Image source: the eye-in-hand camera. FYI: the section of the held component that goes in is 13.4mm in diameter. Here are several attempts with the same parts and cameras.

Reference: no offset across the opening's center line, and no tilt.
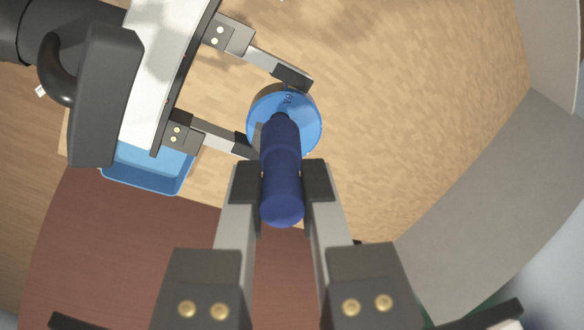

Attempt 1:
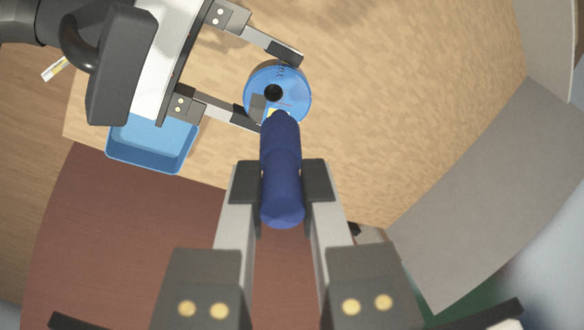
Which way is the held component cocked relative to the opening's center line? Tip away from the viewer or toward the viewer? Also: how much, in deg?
0.0 degrees
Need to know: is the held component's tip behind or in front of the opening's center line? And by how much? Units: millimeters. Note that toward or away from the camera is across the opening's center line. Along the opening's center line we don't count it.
behind, 8 mm
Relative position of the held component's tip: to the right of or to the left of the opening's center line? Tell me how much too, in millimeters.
right, 5 mm
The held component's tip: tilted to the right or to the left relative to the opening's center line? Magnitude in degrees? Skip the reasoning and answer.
0.0 degrees
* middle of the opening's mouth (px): (273, 93)
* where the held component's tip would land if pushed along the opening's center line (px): (279, 103)

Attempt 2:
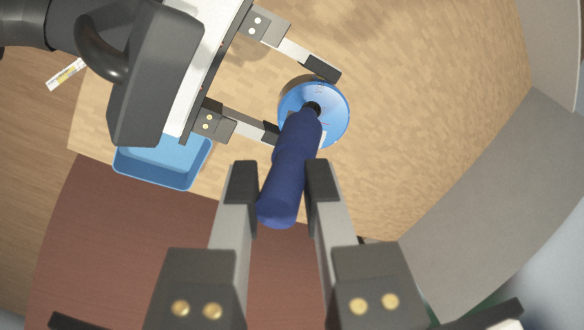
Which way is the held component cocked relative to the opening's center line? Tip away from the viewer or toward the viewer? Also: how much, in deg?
toward, 0.2 degrees
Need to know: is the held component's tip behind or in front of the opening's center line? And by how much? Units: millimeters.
in front, 2 mm
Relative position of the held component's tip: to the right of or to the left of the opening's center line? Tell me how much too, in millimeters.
left, 3 mm
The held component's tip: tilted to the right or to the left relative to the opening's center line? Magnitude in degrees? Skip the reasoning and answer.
right, 14.4 degrees
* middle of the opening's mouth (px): (311, 110)
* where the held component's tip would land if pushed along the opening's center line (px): (305, 109)

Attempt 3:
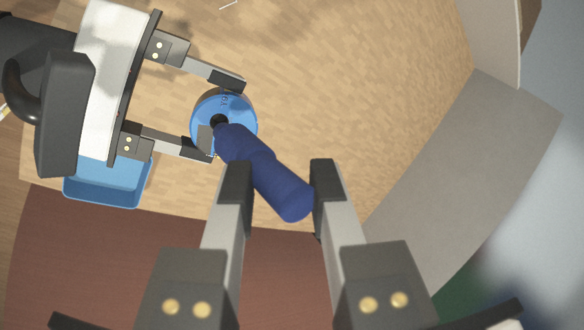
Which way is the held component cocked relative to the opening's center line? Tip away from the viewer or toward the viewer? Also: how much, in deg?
away, 3.2 degrees
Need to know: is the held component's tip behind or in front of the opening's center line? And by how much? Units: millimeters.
in front, 3 mm
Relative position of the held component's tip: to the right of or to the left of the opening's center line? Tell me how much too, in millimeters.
right, 2 mm
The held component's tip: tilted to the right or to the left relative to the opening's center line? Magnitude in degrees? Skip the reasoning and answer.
left, 18.5 degrees
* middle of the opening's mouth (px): (219, 122)
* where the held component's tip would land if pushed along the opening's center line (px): (221, 118)

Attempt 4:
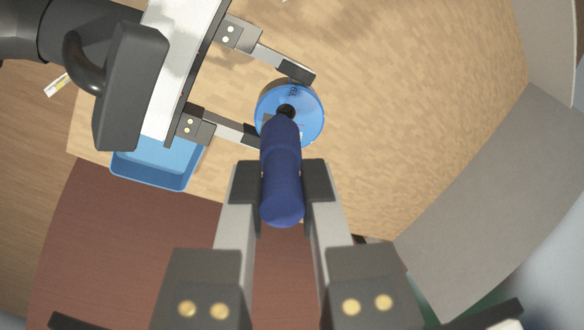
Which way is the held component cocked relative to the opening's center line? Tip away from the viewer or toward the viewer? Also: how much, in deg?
0.0 degrees
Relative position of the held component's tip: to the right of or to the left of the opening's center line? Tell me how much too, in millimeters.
left, 5 mm
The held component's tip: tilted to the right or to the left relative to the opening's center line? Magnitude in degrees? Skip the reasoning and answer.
0.0 degrees
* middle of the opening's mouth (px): (285, 112)
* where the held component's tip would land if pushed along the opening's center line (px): (279, 113)

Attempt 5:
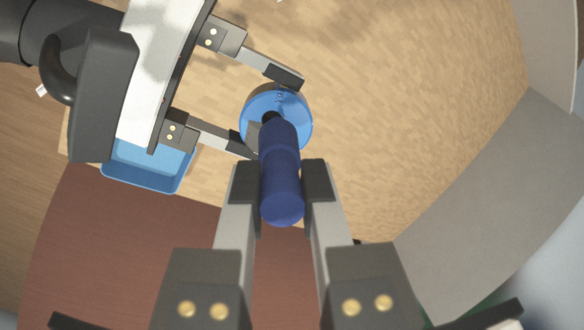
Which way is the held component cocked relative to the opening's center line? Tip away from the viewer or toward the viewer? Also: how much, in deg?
away, 1.8 degrees
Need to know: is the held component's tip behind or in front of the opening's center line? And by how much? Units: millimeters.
behind, 1 mm
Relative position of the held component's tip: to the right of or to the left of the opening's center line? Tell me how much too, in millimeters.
right, 4 mm
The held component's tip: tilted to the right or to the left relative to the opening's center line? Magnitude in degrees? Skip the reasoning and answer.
left, 1.3 degrees
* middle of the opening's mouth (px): (271, 120)
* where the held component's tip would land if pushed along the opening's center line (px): (277, 121)
